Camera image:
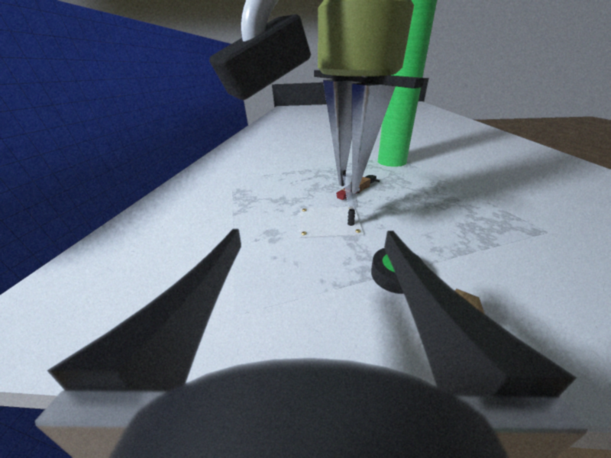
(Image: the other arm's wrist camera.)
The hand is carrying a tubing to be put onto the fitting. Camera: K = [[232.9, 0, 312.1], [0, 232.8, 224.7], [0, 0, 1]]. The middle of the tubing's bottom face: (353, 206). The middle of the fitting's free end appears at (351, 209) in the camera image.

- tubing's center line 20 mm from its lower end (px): (350, 191)
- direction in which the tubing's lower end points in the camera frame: [0.24, 0.86, 0.45]
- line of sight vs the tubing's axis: 65°
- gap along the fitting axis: 3.2 mm
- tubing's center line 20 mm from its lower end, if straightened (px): (354, 191)
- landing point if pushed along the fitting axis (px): (353, 209)
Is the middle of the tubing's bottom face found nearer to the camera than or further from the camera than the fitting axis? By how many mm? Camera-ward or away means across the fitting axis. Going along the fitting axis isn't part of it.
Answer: Hard to tell from this view: somewhere between 5.0 mm nearer and 5.0 mm further. A closer look or another angle would help.
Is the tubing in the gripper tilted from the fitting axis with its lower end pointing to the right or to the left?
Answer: right
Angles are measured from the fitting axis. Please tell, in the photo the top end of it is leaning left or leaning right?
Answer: left
